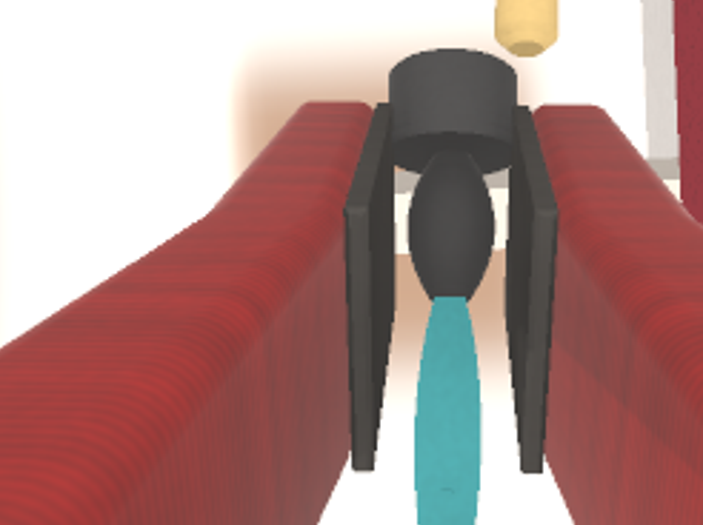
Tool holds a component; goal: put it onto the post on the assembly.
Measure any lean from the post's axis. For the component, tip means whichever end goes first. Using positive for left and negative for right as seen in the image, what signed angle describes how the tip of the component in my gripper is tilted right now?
2°

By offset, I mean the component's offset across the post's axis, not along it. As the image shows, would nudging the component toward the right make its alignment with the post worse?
No

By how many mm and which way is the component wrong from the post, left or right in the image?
7 mm left

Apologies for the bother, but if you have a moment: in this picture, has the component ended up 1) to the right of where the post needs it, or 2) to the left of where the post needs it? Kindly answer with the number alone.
2

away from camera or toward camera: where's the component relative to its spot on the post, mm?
away from camera, 5 mm
